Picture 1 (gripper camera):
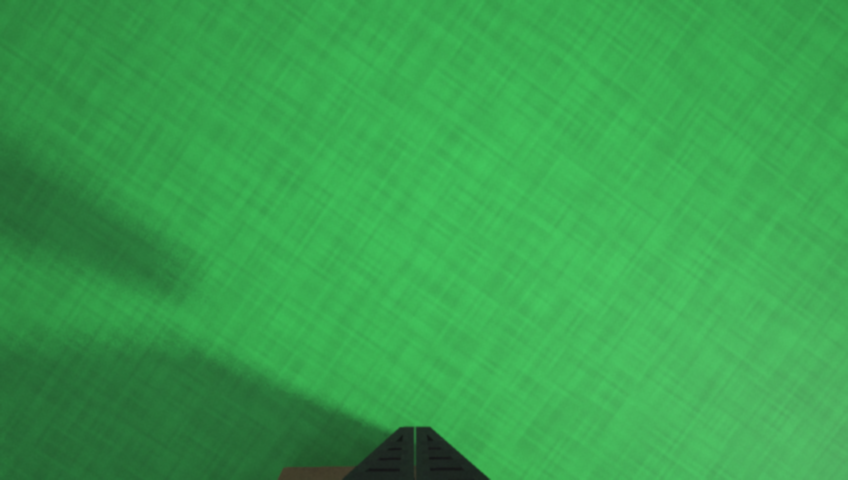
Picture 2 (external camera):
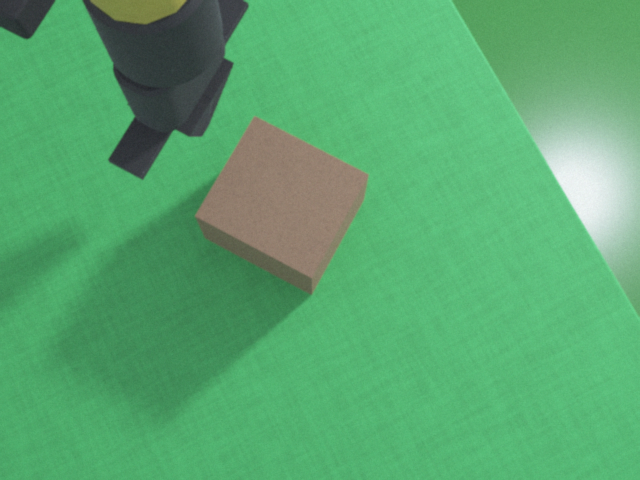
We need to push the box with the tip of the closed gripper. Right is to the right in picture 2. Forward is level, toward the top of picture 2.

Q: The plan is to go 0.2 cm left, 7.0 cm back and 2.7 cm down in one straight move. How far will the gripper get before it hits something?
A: About 4.6 cm
